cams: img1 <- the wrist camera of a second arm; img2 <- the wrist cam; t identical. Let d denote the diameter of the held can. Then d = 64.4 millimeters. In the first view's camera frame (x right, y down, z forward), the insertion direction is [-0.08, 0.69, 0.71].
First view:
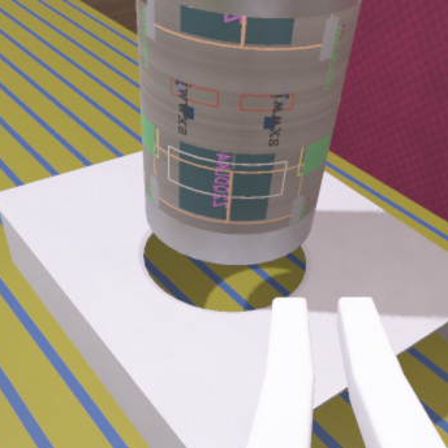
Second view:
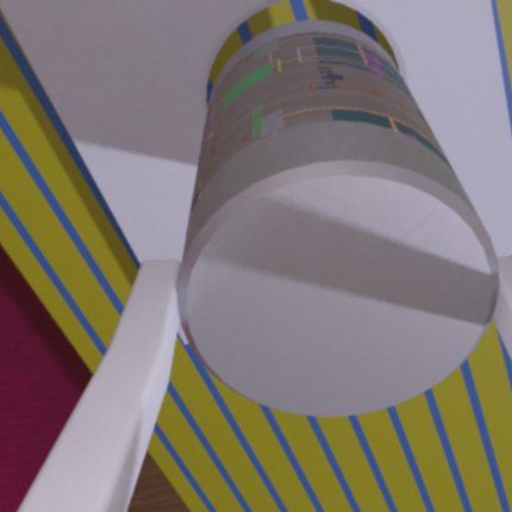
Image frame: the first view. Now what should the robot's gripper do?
It's lined up and straight, so slide it straight in.
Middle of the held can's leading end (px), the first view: [229, 215]
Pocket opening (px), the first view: [225, 253]
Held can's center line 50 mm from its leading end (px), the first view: [240, 87]
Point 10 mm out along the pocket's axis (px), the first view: [227, 233]
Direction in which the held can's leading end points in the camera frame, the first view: [-0.07, 0.70, 0.71]
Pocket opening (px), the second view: [302, 101]
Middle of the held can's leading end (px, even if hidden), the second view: [305, 121]
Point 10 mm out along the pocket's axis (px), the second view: [304, 112]
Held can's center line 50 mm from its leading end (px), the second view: [317, 193]
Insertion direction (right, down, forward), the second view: [0.05, -0.58, 0.81]
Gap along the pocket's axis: 18.8 mm
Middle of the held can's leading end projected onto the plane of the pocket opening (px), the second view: [302, 101]
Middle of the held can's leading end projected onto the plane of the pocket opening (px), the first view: [225, 253]
